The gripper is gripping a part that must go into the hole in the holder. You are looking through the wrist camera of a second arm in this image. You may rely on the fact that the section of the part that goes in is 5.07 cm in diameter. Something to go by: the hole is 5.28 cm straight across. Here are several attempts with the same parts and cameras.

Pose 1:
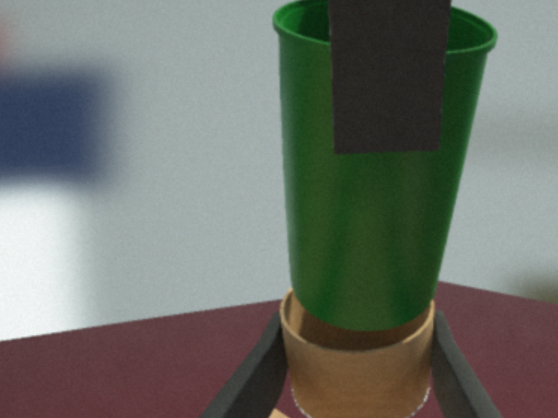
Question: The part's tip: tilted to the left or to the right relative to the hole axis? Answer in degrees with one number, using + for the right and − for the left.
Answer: -4
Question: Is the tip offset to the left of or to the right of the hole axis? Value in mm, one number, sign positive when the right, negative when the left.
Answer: 2.8
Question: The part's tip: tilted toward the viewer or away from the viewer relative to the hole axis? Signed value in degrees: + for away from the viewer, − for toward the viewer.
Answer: 11
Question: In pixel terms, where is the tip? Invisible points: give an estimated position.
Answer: [363, 276]

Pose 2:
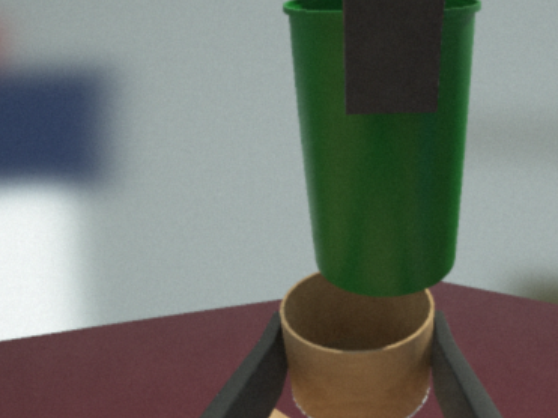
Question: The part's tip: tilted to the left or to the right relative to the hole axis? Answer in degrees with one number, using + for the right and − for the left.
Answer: 1
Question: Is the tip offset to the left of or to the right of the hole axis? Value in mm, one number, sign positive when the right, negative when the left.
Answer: 10.6
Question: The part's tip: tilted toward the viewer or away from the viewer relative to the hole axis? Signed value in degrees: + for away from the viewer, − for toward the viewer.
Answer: 4
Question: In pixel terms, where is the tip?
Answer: [385, 253]

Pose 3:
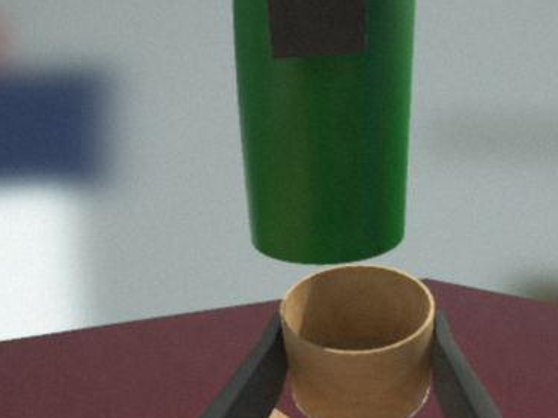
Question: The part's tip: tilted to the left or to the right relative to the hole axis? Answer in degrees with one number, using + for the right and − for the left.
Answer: -1
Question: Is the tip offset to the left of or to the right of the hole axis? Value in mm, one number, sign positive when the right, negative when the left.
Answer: -8.8
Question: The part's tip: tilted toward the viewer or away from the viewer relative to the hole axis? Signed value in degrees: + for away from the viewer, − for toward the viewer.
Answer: -6
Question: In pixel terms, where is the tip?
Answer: [327, 232]

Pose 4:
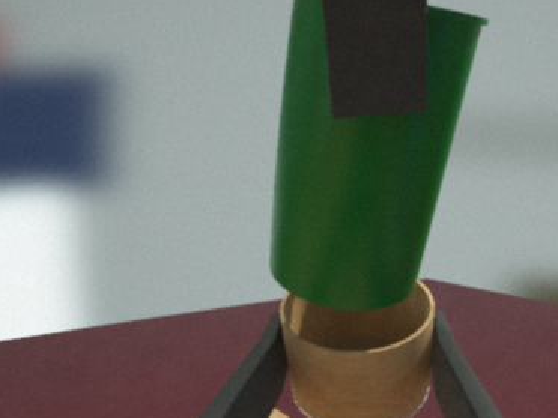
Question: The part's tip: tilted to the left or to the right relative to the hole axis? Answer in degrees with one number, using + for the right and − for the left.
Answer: -10
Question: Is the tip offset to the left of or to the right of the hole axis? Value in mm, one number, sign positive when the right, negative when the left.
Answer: -4.2
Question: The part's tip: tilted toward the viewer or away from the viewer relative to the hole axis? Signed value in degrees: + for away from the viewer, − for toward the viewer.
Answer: -1
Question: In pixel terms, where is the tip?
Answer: [343, 268]

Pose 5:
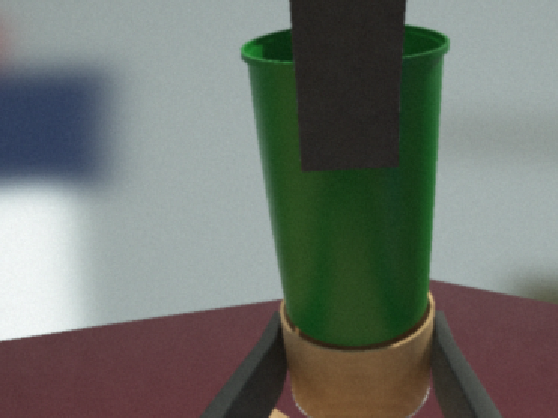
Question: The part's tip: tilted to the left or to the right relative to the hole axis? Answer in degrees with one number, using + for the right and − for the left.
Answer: 1
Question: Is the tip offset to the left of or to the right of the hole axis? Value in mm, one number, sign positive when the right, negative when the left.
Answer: -0.1
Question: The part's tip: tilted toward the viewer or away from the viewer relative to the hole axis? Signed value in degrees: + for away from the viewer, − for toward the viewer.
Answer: 4
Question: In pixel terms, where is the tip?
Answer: [356, 296]

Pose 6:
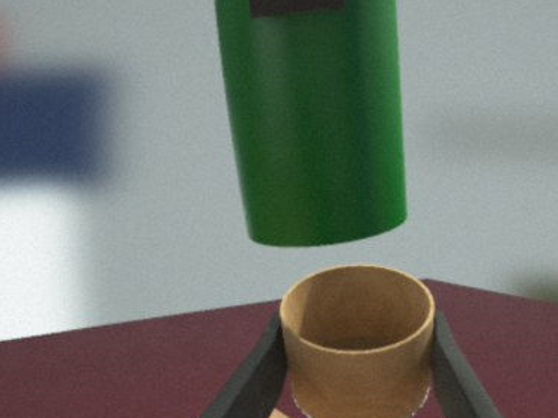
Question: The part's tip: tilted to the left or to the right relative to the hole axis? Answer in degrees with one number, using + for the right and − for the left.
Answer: 4
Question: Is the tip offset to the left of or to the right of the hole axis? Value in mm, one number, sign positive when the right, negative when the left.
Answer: -8.6
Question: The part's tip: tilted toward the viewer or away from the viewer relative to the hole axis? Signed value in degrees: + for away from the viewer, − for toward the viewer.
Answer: -12
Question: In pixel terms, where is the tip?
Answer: [327, 222]

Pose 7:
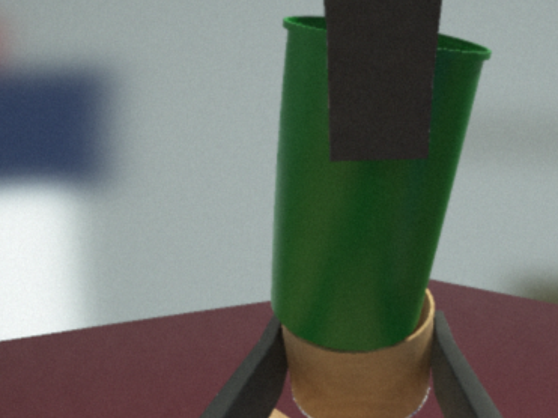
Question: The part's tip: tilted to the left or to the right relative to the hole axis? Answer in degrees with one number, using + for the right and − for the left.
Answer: -9
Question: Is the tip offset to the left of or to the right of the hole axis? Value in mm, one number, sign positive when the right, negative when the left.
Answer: -3.9
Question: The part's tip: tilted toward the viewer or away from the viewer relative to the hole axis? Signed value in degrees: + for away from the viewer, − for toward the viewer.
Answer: 0
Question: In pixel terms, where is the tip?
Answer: [345, 302]

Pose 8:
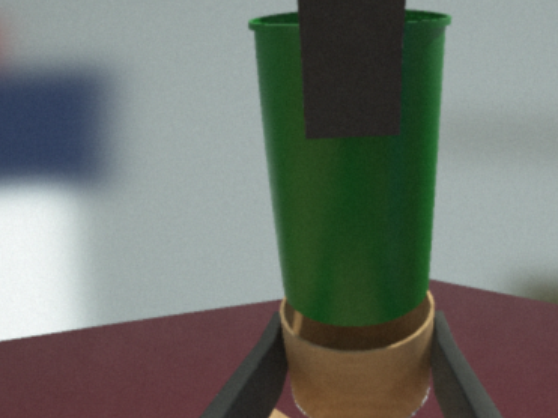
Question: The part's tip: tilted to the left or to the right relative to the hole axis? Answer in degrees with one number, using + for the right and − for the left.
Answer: 0
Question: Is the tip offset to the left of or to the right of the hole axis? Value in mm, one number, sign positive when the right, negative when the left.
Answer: 0.0
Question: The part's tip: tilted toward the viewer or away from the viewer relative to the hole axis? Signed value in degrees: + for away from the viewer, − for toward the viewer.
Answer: 0
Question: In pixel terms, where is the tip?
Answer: [356, 282]
